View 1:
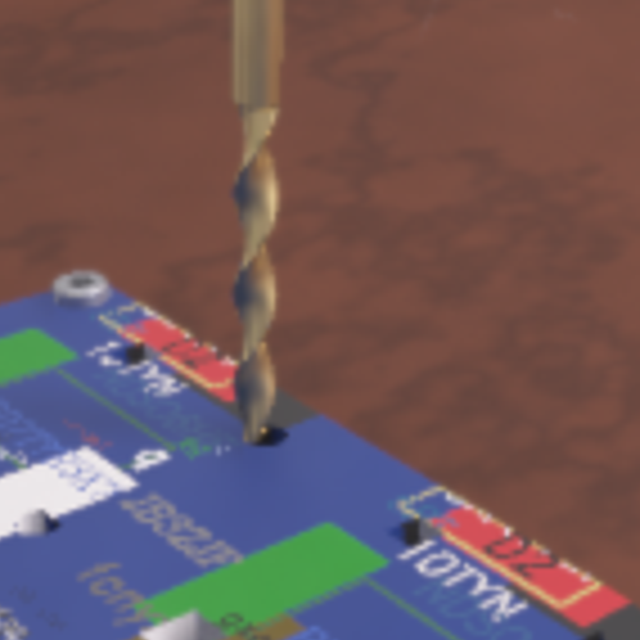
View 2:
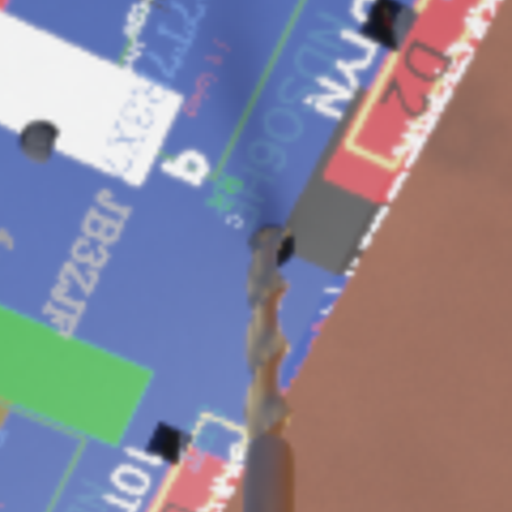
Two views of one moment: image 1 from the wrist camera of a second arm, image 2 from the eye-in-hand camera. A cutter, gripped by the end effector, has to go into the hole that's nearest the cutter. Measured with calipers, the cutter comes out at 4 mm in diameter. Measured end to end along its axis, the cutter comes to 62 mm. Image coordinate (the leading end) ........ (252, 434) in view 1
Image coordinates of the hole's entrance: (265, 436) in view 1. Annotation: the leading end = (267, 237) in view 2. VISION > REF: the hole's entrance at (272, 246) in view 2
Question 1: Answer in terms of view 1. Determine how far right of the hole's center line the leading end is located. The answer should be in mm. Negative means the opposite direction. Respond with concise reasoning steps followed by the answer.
Leading end at (252, 434), hole at (265, 436)
Gap along the axis ≈ 0.3 mm
Pushed straight in, it lands at (253, 436)
Its miss has a component of 12.0 px left
Scale that way ≈ 10.48 px/mm
Offset = 12.0 / 10.48 = 1.1 mm
Answer: -1.1

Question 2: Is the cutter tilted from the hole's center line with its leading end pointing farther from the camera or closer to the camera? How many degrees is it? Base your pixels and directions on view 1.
farther, 4°

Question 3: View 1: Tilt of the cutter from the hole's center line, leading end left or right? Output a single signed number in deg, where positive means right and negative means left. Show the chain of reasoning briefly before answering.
Leading end at (252, 434)
30 mm back along its center line: (255, 147)
If it were straight, that would be at (217, 139)
The difference has a component of 36.7 px right
At about 11.65 px/mm, that's 36.7 / 11.65 = 3.2 mm
Its rear end leans asin(3.2 / 30) = 6° that way, so its leading end points left
Answer: -6
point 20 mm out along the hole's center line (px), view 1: (243, 247)
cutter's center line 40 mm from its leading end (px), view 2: (268, 498)
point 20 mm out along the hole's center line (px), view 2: (273, 337)
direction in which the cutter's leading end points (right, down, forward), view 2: [0.00, -0.58, 0.82]
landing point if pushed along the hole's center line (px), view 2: (267, 235)
